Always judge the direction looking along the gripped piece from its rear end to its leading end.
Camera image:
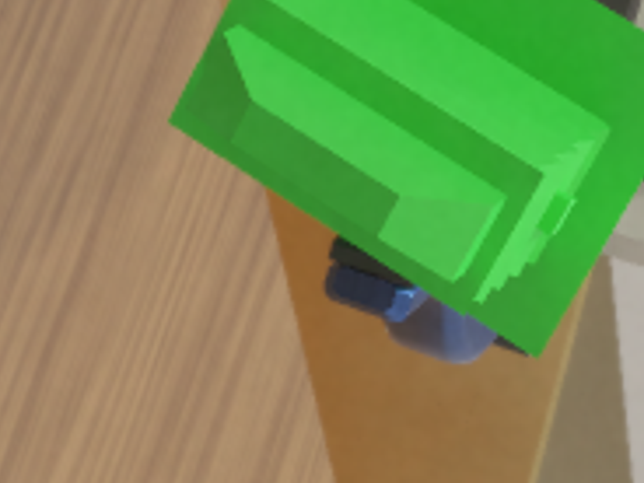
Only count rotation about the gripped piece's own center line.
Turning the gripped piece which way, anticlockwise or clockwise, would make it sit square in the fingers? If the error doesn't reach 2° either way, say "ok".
Clockwise

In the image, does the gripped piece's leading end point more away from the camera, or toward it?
Toward
